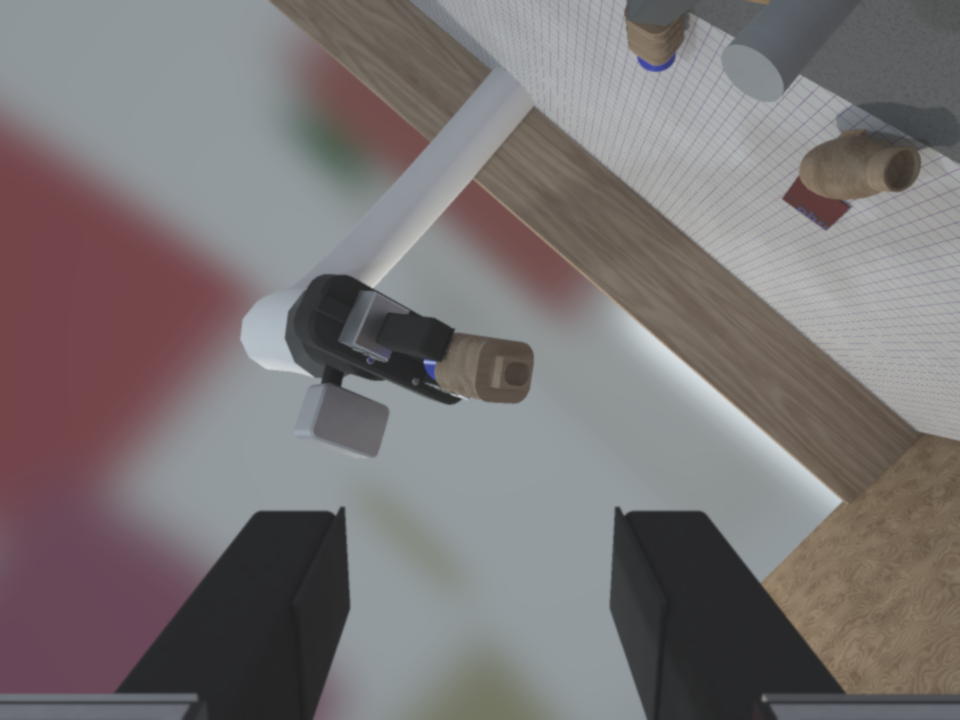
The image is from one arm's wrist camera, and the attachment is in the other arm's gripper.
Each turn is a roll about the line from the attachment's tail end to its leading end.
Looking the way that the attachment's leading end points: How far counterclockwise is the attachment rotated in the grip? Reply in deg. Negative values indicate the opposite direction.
-17
